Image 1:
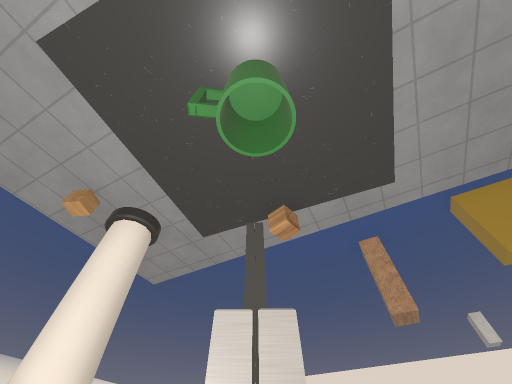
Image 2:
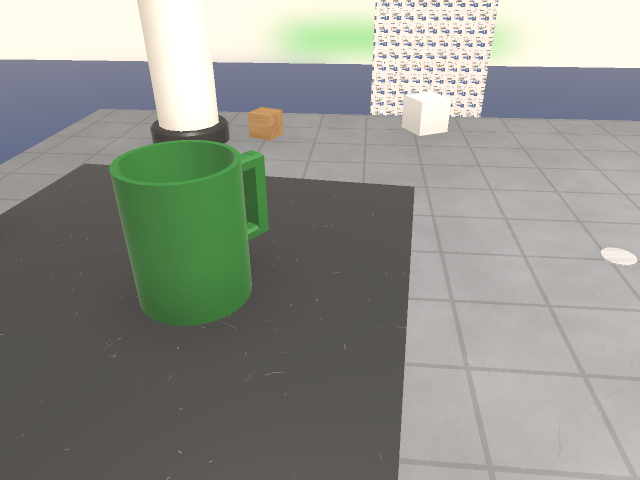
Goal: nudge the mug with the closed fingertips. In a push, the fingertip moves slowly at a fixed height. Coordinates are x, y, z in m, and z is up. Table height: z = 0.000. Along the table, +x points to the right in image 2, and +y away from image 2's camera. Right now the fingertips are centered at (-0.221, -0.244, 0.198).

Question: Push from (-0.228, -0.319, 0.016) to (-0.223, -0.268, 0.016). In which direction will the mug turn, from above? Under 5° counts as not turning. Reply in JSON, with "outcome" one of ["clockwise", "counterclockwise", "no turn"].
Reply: {"outcome": "clockwise"}
